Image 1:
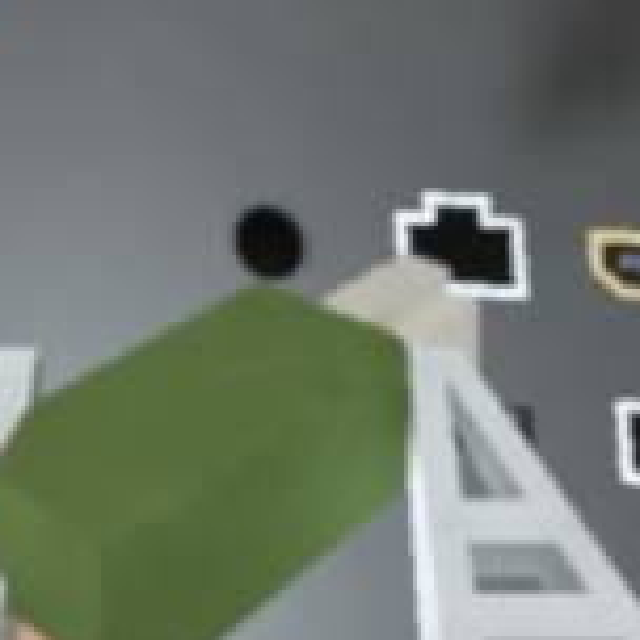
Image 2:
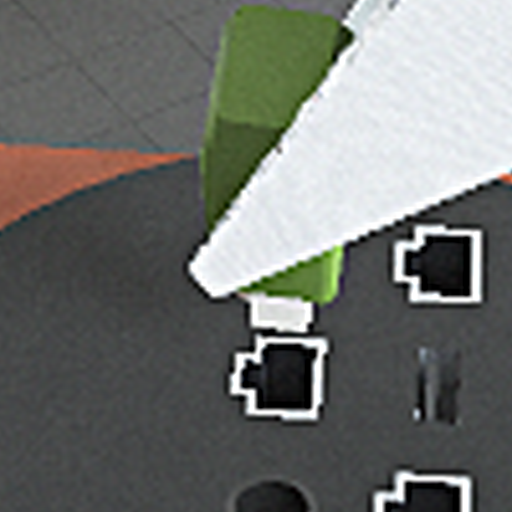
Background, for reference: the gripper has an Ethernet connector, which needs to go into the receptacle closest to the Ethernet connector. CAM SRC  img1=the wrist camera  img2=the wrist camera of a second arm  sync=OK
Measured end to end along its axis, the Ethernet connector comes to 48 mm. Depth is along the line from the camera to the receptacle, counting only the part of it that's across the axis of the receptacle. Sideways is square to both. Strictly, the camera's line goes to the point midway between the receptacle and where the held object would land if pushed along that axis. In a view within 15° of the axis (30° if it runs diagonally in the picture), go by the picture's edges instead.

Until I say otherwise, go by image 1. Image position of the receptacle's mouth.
(460, 254)
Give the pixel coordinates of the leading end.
(428, 313)
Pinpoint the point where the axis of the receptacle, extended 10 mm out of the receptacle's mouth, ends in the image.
(439, 292)
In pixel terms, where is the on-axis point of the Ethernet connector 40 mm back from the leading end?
(124, 515)
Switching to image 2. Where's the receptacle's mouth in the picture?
(286, 376)
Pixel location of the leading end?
(286, 285)
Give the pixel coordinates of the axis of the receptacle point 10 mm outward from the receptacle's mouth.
(286, 316)
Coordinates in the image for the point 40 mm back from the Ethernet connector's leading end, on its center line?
(280, 110)
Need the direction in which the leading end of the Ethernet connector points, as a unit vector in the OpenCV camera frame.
[-0.01, 0.26, 0.97]
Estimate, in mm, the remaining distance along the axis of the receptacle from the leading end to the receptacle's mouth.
14.8 mm
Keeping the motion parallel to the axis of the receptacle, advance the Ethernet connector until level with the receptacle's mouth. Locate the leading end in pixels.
(287, 377)
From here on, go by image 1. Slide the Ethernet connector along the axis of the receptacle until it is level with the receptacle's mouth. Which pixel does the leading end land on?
(460, 255)
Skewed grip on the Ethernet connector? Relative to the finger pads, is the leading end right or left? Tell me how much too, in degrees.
Right, 43°
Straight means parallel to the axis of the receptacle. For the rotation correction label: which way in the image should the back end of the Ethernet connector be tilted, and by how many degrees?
Right, 18°
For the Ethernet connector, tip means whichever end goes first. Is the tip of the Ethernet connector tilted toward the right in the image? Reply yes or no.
yes
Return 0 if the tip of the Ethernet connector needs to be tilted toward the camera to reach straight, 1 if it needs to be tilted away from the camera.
1
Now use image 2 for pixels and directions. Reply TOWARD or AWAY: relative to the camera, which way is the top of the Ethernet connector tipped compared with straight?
TOWARD
